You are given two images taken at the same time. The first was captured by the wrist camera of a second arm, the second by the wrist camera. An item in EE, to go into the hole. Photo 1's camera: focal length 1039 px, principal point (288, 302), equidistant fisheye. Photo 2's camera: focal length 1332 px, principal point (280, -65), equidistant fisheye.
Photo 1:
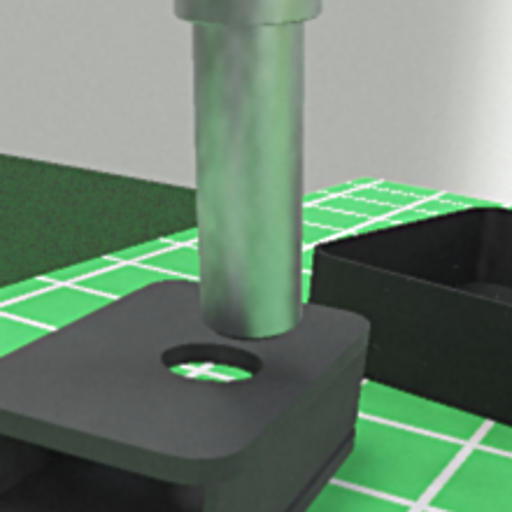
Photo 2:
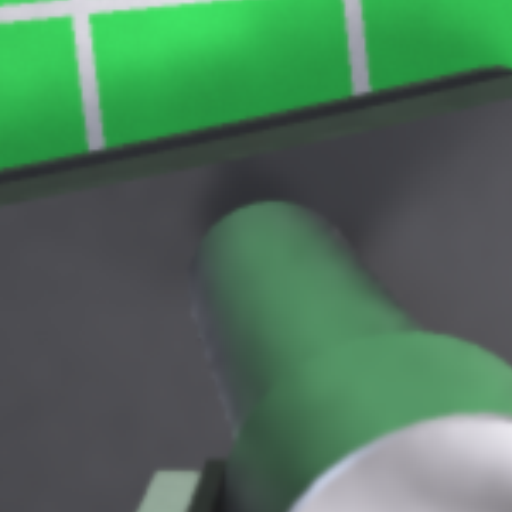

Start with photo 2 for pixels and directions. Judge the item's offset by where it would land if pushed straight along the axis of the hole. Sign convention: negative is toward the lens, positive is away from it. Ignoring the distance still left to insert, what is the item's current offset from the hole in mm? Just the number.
-10.7
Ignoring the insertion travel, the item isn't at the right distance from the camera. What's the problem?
It's too close to the camera.
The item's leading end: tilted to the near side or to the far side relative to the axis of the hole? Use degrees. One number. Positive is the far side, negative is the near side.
+1
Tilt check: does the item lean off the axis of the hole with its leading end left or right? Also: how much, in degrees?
left, 10°
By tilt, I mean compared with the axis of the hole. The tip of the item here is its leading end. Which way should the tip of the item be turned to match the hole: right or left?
Right
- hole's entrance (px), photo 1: (212, 360)
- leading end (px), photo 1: (251, 320)
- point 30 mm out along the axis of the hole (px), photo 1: (220, 253)
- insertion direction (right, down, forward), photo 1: [-0.10, 0.95, 0.29]
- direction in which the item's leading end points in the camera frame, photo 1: [0.00, 0.90, 0.43]
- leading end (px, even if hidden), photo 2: (270, 280)
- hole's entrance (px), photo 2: (279, 318)
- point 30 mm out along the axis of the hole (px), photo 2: (274, 378)
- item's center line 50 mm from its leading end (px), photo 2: (332, 388)
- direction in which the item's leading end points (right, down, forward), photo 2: [-0.16, -0.02, 0.99]
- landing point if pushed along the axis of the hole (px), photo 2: (272, 257)
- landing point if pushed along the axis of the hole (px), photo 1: (247, 370)
